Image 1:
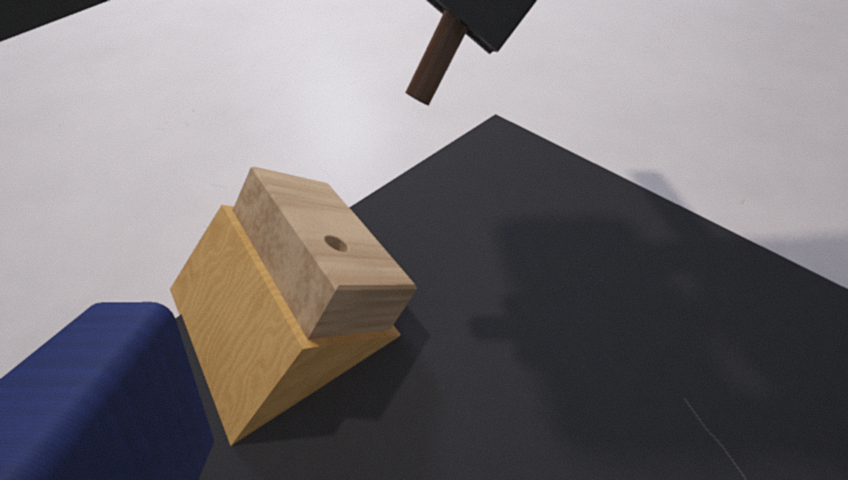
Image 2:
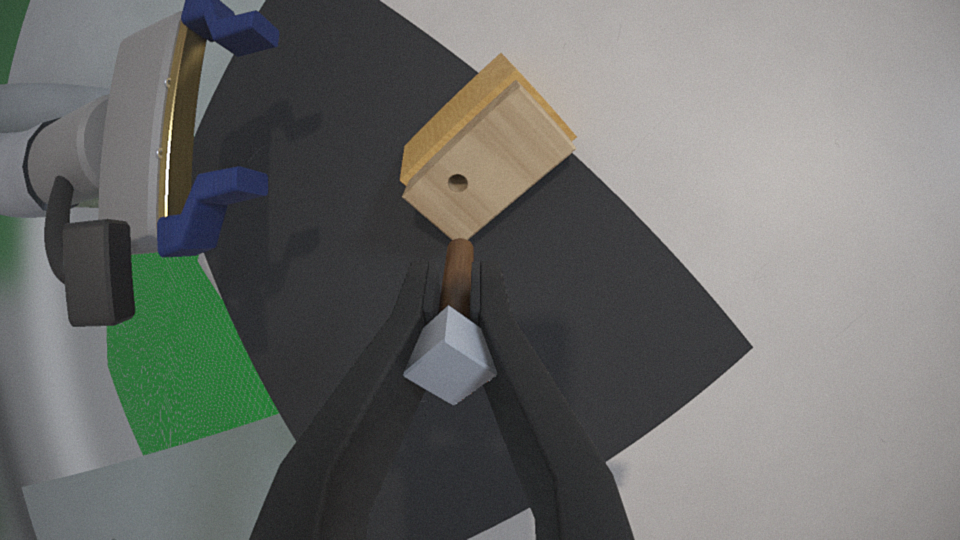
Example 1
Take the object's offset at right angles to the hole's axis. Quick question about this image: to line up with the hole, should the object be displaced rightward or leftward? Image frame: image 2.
It should be displaced leftward.
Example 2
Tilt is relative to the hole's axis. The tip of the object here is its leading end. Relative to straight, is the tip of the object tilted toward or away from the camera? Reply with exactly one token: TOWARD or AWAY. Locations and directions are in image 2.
AWAY
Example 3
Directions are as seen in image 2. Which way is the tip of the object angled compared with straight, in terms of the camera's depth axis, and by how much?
Away from the camera, 2°
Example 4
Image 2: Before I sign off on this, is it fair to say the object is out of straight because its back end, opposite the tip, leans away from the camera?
No
